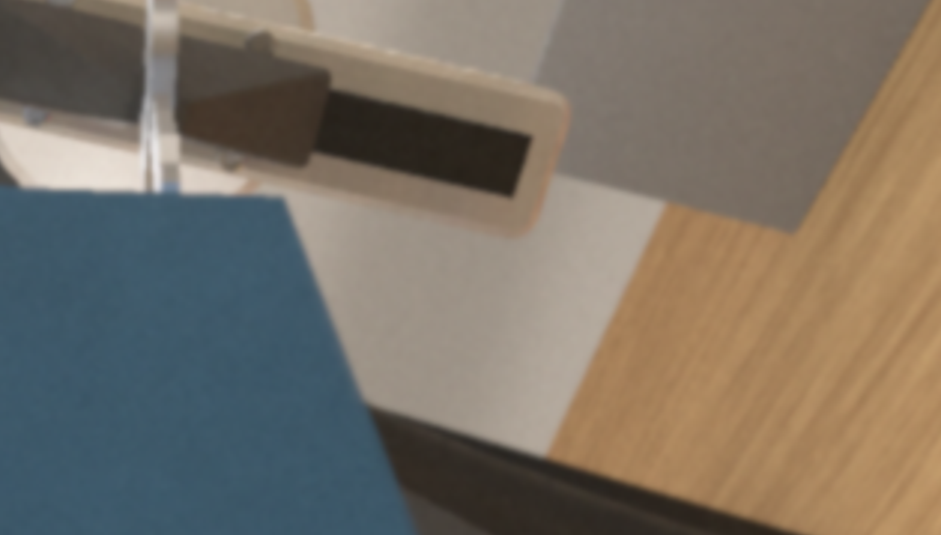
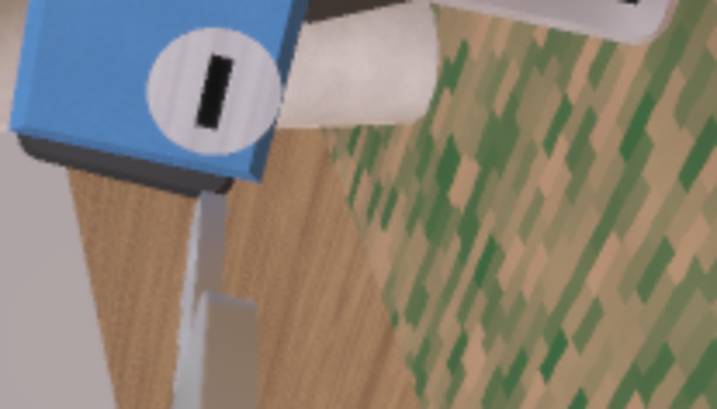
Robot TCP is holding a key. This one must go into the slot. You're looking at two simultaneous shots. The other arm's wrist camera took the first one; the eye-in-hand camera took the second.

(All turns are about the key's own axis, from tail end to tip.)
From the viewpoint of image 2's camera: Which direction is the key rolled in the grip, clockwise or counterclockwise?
clockwise
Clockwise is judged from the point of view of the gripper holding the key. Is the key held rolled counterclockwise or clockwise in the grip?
clockwise
